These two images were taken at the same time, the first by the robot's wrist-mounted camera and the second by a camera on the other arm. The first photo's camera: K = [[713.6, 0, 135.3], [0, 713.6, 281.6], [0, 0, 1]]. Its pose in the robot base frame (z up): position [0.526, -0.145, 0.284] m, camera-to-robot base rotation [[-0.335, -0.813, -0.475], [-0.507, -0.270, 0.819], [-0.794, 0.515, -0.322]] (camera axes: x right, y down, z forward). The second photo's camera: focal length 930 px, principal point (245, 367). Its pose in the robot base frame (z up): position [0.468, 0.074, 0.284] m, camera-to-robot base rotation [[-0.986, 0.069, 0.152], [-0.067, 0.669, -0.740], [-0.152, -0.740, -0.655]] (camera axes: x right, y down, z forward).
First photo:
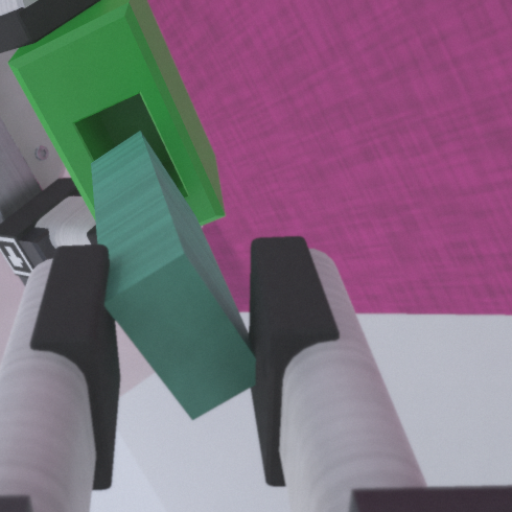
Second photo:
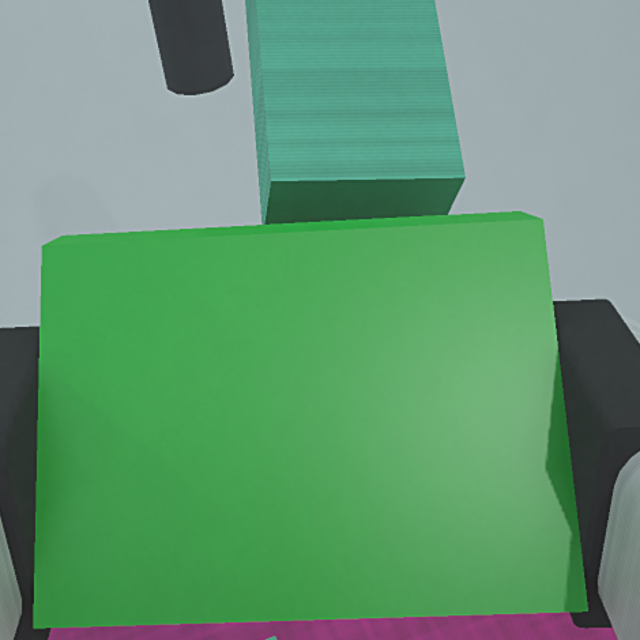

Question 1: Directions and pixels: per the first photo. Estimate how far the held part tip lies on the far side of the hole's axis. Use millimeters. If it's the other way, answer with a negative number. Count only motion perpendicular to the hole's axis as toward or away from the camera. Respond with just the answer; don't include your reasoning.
3

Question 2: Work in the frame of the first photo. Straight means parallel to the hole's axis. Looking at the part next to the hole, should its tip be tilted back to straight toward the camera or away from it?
Its tip should be tilted back toward the camera.

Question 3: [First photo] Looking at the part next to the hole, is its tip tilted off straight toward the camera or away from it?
Its tip is tilted off away from the camera.

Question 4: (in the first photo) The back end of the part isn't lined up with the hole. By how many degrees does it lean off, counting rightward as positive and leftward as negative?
+6°

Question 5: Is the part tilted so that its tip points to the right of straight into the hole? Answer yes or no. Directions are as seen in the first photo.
no

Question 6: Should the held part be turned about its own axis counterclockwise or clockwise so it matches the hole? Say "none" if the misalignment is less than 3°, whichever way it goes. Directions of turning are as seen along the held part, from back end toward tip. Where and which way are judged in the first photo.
Clockwise

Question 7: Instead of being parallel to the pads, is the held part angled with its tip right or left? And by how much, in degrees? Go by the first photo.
7° left

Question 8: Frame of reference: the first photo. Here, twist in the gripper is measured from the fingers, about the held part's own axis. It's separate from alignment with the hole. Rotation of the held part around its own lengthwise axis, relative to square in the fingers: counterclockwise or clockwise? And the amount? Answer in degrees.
29° counterclockwise
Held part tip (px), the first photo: (144, 190)
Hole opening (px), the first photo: (132, 161)
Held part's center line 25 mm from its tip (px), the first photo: (157, 234)
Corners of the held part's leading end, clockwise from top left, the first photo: (90, 163), (140, 130), (195, 216), (148, 245)
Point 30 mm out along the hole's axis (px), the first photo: (126, 223)
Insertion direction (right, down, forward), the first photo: [0.03, -0.51, 0.86]
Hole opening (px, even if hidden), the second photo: (325, 263)
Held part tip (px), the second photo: (359, 208)
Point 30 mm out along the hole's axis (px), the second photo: (312, 32)
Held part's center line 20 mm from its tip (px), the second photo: (343, 70)
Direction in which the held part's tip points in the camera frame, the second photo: [0.06, 0.92, -0.38]
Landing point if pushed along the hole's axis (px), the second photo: (363, 264)
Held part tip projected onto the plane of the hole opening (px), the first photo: (145, 177)
